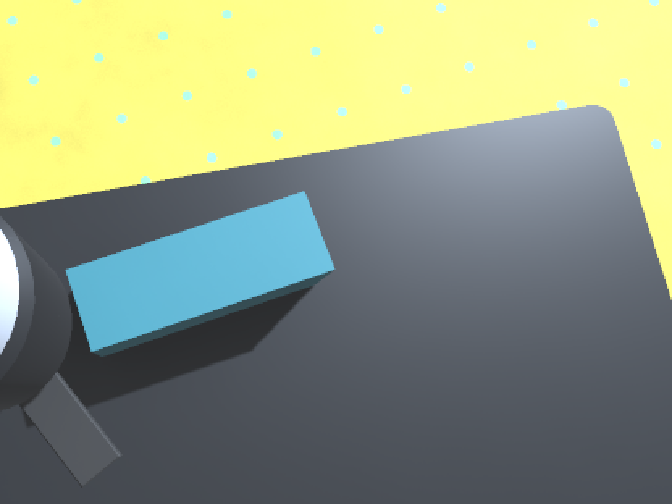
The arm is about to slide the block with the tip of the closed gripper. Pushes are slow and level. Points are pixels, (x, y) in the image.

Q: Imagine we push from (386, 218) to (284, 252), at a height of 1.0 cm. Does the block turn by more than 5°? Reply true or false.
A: false
